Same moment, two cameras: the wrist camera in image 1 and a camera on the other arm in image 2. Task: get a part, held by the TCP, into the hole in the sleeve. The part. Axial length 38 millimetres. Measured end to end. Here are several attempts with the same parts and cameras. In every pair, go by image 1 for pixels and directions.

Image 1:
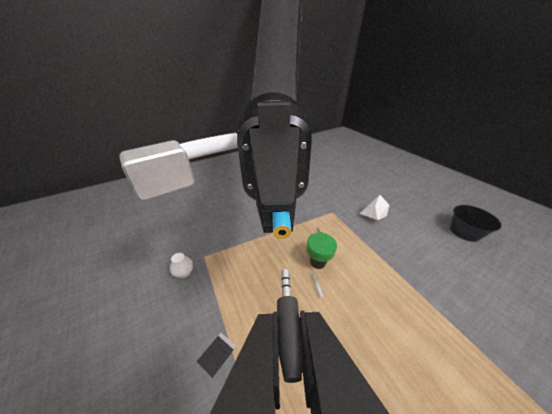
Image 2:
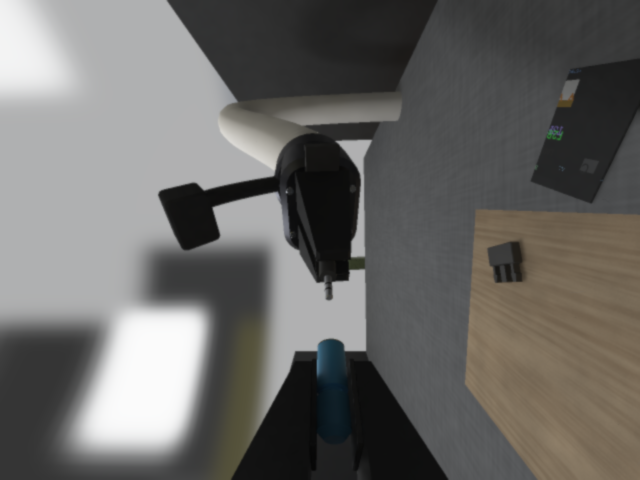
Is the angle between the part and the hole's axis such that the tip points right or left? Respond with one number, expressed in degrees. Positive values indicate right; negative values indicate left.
0.0

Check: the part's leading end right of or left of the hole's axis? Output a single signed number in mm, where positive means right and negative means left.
0.0
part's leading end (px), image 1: x=285, y=270
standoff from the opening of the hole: 23.5 mm

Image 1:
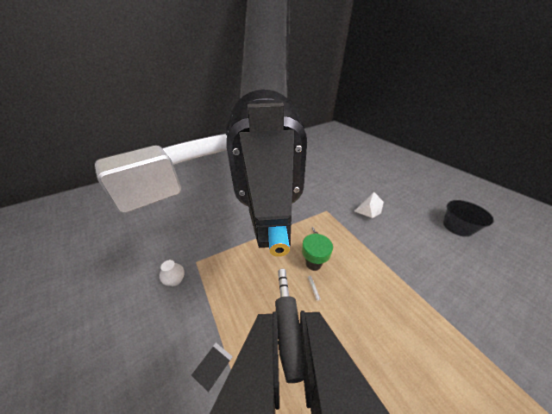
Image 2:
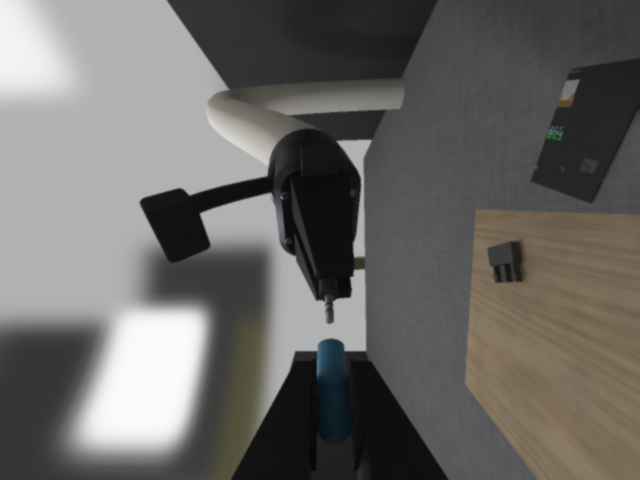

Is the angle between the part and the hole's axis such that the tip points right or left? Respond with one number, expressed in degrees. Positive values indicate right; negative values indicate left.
-0.4

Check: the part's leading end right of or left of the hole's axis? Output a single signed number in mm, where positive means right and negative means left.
0.0
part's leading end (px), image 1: x=281, y=270
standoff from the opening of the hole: 11.1 mm
